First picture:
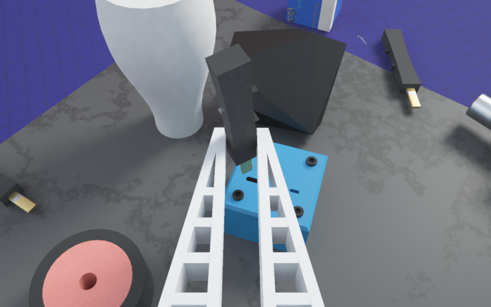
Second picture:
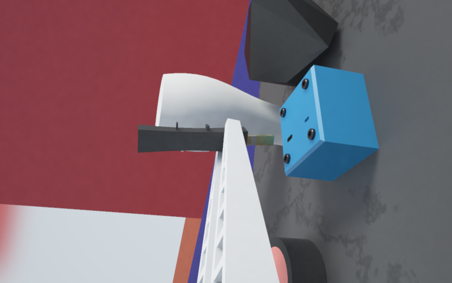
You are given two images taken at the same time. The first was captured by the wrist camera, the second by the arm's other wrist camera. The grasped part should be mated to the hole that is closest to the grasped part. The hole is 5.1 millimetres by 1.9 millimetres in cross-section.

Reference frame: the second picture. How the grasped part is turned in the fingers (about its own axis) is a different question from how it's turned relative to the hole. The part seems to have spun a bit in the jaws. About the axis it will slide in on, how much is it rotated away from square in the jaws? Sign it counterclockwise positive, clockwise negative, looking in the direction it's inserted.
27°
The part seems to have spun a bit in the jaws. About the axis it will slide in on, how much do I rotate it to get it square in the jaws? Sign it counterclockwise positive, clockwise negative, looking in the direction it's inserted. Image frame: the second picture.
-27°
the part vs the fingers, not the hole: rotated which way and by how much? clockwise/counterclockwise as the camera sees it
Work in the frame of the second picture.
counterclockwise, 27°
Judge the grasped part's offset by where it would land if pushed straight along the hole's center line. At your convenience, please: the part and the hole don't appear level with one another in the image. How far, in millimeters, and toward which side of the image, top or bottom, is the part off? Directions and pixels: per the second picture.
Toward the bottom, 1.7 mm
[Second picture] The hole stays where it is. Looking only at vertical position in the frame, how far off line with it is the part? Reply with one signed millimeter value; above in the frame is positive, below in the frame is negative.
-1.7 mm
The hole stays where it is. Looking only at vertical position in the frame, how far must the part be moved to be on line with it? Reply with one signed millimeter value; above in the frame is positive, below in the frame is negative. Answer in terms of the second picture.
+1.7 mm
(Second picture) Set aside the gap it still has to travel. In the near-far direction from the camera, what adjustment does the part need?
Move it nearer the camera.
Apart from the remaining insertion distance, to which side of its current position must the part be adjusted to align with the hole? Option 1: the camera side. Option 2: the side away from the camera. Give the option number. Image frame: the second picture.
1
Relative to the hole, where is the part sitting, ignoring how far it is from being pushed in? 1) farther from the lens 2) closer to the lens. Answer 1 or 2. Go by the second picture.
1
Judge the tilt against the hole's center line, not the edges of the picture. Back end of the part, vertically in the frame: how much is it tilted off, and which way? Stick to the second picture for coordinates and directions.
6°, down
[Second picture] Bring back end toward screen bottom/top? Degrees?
Toward screen top, 6°
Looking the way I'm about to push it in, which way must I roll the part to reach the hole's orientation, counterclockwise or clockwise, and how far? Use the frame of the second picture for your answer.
Clockwise, 45°.
